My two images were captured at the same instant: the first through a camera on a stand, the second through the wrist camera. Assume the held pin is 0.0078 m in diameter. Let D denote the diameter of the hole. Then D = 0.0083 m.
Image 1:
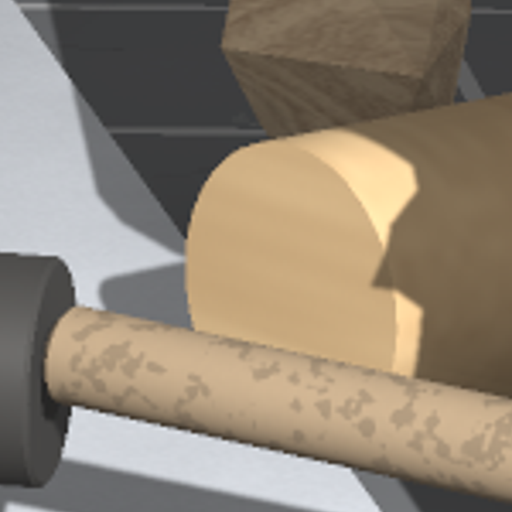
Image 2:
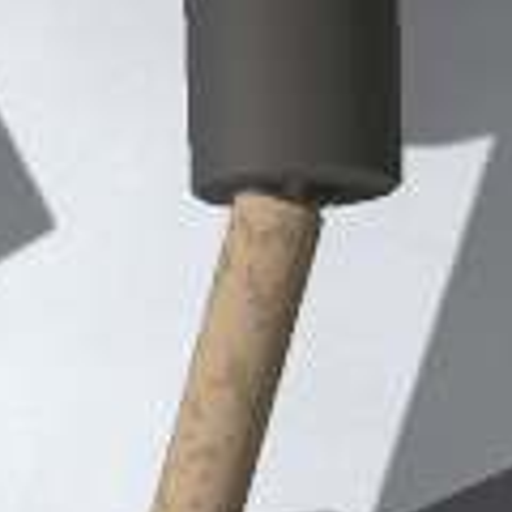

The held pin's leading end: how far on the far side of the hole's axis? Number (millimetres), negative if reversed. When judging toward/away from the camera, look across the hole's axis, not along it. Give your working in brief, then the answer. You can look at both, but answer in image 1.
Image 1: tip at x=63, y=352, hole at x=53, y=373
Image 2: tip at x=282, y=200, hole at x=296, y=191
Let g be the gap along the axis, d the offset away from image 1's camera, and s the offset downward in image 1
s ≈ -1.6 mm
In image 1 it looks 0.7 mm out along the axis: 0.98 g + 0.2 d = 0.7
In image 2 it looks -1.2 mm across the axis (right is positive): 0.93 d - 0.37 s = -1.2
Solving: g = 1.1 mm, d = -1.9 mm
Answer: -1.9
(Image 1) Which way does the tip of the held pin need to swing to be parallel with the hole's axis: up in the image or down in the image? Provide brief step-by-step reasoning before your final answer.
Tip at x=63, y=352
30 mm back along its center line: x=410, y=429
If it were straight, that would be at x=447, y=385
The difference has a component of 46.5 px down in the image
At about 13.02 px/mm, that's 46.5 / 13.02 = 3.6 mm
Its back end leans asin(3.6 / 30) = 7° that way, so its tip points up in the image
Answer: down
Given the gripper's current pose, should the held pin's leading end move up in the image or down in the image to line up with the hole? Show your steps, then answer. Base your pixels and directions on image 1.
Tip at x=63, y=352, hole at x=53, y=373
Gap along the axis ≈ 1.1 mm
Pushed straight in, it lands at x=49, y=351
Its miss has a component of 20.9 px up in the image
Scale that way ≈ 12.86 px/mm
Offset = 20.9 / 12.86 = 1.6 mm
Answer: down
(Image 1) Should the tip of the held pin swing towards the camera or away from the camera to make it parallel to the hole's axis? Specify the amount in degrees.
16° towards
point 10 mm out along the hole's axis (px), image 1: x=180, y=383
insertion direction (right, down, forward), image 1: [-1.00, -0.09, 0.03]
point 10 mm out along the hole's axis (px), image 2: x=299, y=310
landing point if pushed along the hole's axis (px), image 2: x=281, y=186
